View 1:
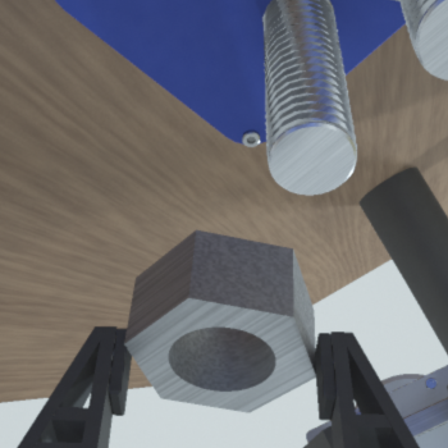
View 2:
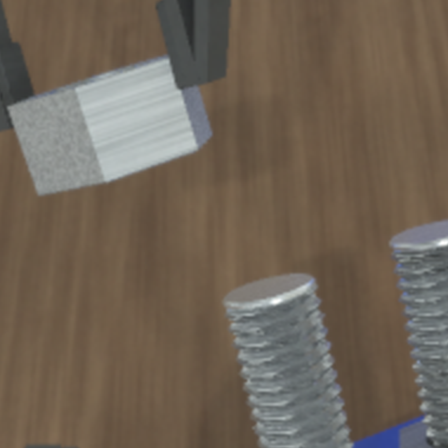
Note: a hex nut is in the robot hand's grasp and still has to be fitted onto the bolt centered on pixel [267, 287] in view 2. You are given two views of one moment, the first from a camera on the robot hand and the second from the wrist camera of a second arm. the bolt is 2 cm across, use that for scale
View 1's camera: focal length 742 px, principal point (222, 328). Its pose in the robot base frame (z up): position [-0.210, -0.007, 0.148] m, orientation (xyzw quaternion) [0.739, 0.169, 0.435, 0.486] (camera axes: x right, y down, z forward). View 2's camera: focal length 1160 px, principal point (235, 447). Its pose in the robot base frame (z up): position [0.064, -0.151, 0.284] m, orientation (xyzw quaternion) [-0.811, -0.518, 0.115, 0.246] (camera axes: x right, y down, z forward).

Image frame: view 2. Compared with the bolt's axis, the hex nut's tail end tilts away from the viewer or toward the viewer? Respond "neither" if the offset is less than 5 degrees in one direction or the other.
neither
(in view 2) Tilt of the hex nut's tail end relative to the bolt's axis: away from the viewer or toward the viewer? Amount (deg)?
0 degrees
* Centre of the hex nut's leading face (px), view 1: (226, 293)
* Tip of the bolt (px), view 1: (312, 162)
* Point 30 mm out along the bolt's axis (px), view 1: (321, 258)
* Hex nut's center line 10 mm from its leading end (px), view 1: (223, 332)
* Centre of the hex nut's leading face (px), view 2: (127, 165)
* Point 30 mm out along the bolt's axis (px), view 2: (232, 139)
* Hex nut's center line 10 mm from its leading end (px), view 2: (111, 114)
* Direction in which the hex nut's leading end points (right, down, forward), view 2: [0.28, 0.89, 0.35]
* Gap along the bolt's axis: 30.2 mm
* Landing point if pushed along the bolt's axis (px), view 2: (168, 313)
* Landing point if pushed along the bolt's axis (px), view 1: (228, 197)
